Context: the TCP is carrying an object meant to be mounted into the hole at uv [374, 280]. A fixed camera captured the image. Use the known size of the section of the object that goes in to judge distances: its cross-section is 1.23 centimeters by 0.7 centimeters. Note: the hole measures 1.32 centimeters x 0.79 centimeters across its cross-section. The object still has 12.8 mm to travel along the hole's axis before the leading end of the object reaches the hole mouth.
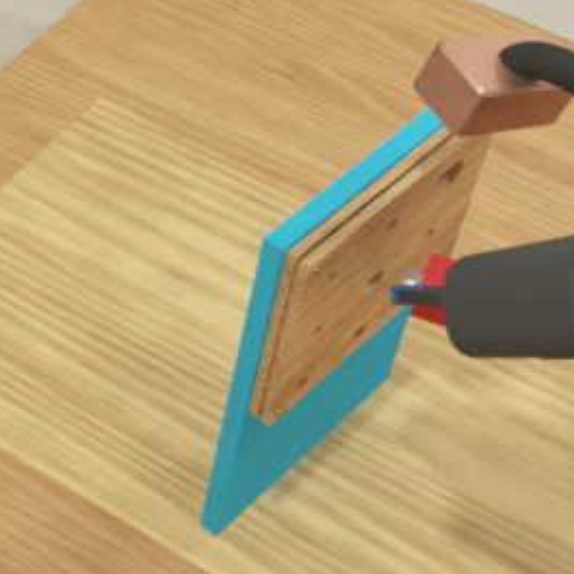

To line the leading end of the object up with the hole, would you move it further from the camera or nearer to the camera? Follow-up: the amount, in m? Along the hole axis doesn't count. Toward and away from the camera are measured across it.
Hard to tell from this view: somewhere between 0.0040 m further and 0.0180 m further. A closer look or another angle would help.
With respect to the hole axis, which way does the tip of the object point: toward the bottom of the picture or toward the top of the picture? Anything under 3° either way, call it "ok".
Down
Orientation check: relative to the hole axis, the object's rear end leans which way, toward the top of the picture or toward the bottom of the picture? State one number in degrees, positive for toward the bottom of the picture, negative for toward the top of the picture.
-15
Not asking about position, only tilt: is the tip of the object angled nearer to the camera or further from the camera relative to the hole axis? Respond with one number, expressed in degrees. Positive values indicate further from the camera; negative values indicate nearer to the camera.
-15
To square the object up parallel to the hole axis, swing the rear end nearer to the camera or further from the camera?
Nearer
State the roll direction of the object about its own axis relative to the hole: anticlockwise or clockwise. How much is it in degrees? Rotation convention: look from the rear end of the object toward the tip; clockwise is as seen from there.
Can't tell exactly from this view: somewhere between 18° clockwise and 16° anticlockwise. A closer look or another angle would help.
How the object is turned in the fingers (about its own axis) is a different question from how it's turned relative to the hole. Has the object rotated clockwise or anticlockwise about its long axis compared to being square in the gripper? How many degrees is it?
Can't tell exactly from this view: probably between 5° clockwise and 30° anticlockwise. I'd look again from closer, or from another side.
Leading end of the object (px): [404, 278]
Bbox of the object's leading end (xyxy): [400, 267, 408, 289]
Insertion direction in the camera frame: [-0.71, -0.52, 0.47]
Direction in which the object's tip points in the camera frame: [-0.91, -0.32, 0.26]
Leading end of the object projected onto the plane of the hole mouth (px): [379, 262]
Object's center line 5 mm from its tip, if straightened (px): [414, 284]
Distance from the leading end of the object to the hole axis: 0.0117 m
